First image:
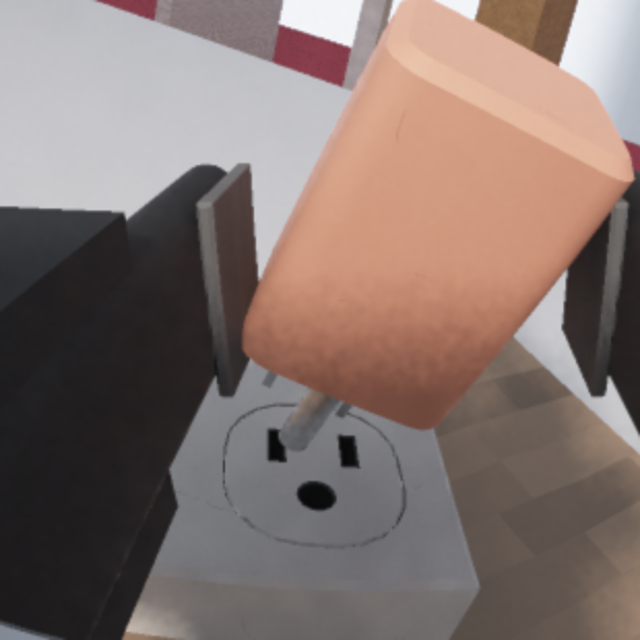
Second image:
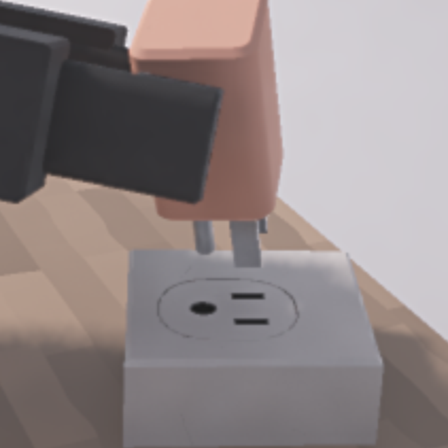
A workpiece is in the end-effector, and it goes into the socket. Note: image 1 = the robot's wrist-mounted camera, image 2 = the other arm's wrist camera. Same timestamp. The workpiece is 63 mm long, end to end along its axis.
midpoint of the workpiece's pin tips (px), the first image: (299, 412)
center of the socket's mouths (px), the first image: (314, 469)
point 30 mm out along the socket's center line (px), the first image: (347, 333)
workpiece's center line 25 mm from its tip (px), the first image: (366, 308)
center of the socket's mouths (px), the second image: (228, 308)
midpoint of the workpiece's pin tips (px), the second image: (230, 249)
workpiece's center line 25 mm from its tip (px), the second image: (219, 164)
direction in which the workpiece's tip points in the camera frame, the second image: [0.06, 0.84, 0.55]
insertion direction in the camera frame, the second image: [-0.07, 0.94, 0.33]
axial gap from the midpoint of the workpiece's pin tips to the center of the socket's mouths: 13.3 mm
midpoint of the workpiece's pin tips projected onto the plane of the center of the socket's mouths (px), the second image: (227, 299)
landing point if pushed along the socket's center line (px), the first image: (288, 466)
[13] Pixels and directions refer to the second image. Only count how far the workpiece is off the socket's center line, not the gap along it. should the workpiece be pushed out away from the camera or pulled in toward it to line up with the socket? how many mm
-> pulled in toward the camera, 4.4 mm
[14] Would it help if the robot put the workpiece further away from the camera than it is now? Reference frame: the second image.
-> No
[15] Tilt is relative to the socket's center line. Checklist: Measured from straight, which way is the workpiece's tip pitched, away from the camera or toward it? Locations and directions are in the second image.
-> The tip is pitched 13° away from the camera.
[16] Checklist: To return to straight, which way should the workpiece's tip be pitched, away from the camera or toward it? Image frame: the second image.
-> The tip should be pitched 13° toward the camera.
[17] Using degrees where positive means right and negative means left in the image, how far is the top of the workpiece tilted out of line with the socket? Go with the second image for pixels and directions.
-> -8°
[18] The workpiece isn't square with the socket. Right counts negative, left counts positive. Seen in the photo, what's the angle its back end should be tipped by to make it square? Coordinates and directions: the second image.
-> -8°
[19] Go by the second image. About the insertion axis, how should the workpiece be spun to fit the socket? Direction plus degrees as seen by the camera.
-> CCW 11°
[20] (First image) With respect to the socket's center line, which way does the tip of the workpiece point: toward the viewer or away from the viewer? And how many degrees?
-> 7° away
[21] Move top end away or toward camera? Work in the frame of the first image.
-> away
